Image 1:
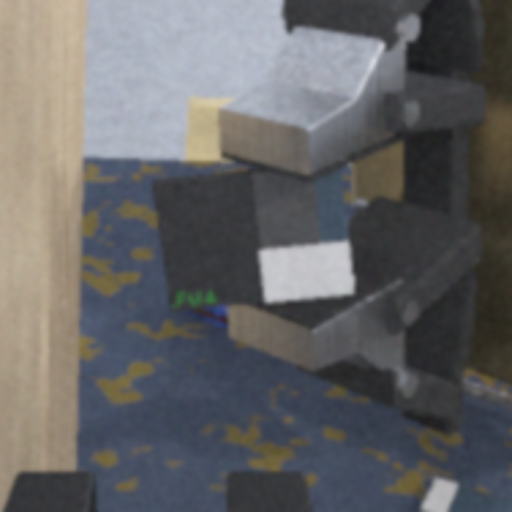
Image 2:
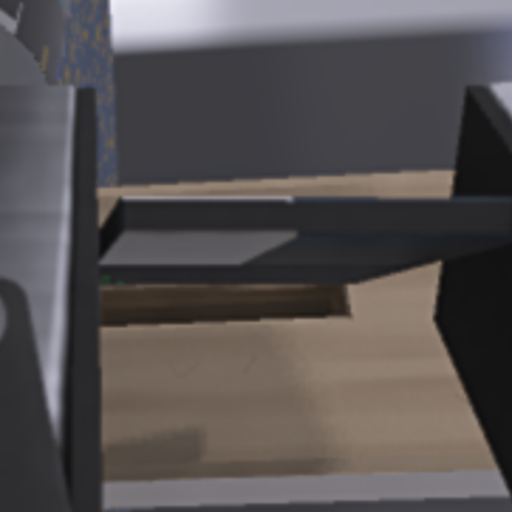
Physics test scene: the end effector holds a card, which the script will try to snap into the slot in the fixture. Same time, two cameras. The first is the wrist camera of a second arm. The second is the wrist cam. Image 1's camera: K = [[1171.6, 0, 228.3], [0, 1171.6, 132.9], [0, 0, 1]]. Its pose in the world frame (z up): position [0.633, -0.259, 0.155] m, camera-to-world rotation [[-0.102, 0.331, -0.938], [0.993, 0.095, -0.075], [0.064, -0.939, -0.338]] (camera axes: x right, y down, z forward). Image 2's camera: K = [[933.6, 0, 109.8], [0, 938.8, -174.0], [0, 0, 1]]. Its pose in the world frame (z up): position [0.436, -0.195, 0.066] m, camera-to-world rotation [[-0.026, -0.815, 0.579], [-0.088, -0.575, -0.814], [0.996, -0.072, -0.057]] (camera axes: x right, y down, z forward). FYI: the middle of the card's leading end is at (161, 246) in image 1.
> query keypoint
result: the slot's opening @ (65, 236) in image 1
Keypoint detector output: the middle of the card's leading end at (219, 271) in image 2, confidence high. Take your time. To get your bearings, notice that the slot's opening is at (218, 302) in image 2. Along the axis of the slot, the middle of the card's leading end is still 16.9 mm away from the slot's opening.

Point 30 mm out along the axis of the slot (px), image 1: (237, 254)
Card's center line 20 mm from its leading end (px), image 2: (278, 242)
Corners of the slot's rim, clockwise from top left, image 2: (93, 289), (342, 278), (348, 316), (93, 327)
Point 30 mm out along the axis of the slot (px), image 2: (221, 237)
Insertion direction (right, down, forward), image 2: [0.09, 0.57, 0.81]
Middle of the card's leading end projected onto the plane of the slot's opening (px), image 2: (218, 303)
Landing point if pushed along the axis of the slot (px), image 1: (65, 236)

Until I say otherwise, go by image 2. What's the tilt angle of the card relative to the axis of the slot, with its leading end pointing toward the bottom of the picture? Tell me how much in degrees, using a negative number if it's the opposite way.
-4.8

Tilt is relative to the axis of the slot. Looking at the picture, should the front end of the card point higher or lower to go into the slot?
lower

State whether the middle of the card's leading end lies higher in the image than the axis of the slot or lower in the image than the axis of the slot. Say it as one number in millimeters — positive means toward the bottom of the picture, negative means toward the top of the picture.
0.0

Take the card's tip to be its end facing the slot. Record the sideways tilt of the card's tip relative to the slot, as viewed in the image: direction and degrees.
Left, 10.6°

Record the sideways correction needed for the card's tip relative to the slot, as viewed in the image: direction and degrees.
Right, 10.6°

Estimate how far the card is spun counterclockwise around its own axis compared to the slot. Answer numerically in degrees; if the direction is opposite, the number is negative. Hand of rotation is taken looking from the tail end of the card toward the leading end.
-0.8

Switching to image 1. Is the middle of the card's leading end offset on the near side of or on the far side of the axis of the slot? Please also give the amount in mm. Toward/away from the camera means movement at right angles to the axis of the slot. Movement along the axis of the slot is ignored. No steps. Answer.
0.0 mm

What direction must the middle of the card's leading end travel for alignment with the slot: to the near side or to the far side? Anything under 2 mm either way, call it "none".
none
